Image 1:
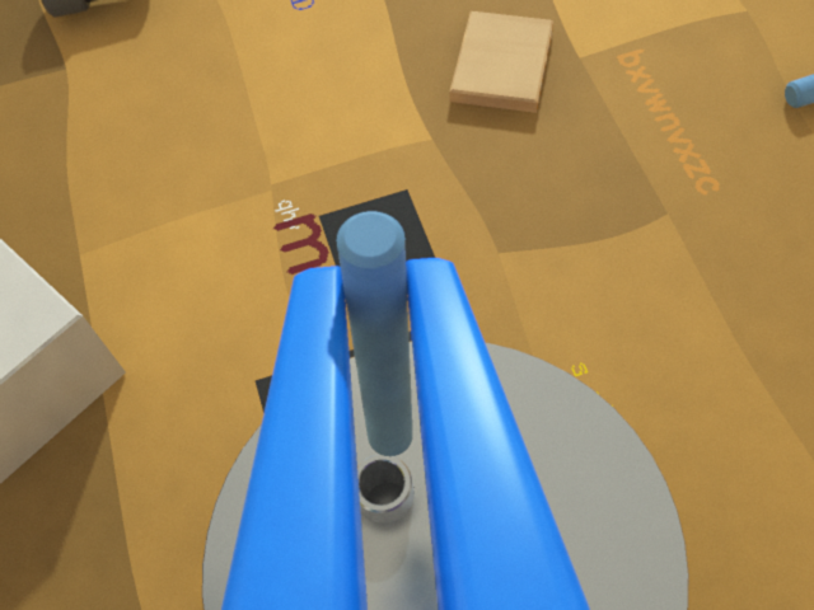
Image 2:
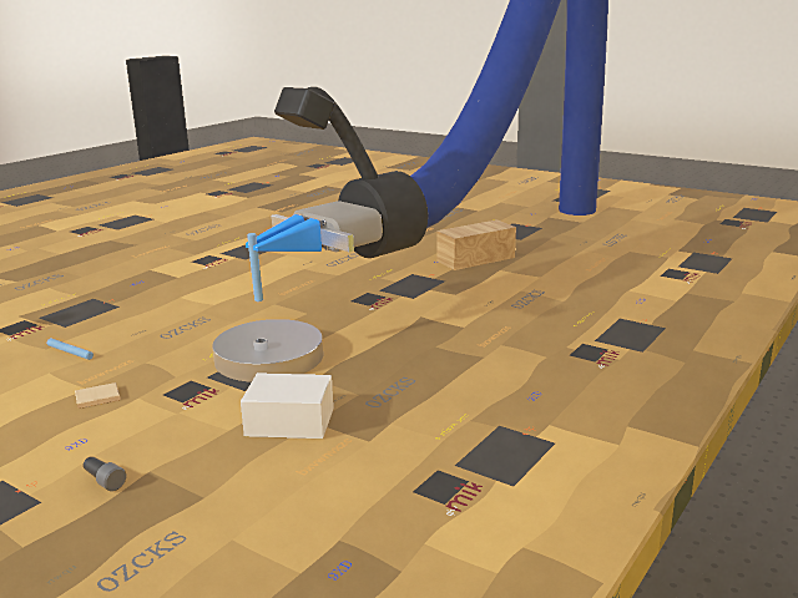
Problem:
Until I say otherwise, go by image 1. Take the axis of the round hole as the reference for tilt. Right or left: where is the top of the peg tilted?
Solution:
right
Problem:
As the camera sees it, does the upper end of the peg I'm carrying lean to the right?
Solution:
Yes
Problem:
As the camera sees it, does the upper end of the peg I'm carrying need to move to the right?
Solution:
No
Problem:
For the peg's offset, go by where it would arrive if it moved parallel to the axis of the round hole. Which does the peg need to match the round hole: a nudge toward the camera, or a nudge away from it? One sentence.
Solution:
It needs a nudge away from the camera.
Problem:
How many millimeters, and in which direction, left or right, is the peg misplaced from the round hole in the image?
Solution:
3.3 mm, right
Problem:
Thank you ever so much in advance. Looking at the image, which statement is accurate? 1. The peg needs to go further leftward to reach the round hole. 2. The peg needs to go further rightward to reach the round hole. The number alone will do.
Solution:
1
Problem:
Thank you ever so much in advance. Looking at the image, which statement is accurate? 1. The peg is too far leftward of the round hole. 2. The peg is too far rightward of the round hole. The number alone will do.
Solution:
2
